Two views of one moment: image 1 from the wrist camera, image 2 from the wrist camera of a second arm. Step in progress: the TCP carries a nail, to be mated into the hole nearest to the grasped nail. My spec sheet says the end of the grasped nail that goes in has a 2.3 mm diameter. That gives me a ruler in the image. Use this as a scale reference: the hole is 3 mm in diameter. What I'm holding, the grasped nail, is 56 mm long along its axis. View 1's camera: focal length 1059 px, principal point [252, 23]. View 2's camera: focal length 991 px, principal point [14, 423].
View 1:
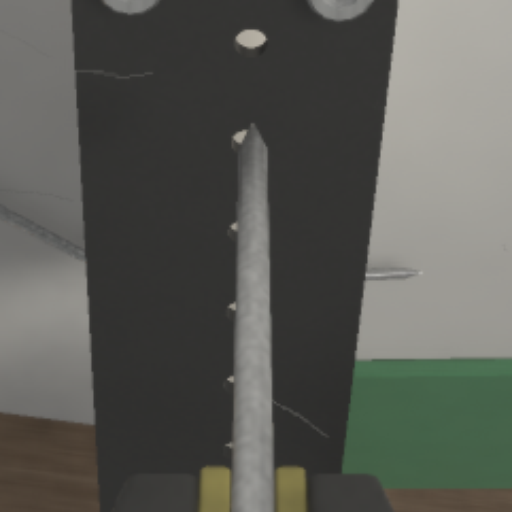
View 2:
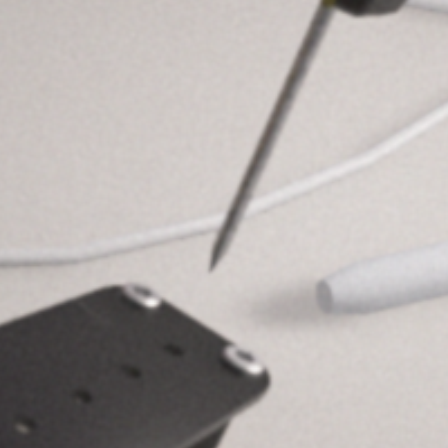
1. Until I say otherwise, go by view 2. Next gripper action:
It's lined up and straight, so push it straight in.
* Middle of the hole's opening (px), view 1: [251, 43]
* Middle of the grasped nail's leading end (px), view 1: [252, 125]
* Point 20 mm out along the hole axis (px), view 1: [250, 179]
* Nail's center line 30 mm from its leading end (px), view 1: [252, 430]
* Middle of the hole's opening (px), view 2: [173, 350]
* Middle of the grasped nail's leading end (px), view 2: [209, 272]
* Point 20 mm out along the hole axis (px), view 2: [229, 224]
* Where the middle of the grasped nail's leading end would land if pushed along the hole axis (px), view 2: [174, 350]
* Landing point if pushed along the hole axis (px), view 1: [252, 43]
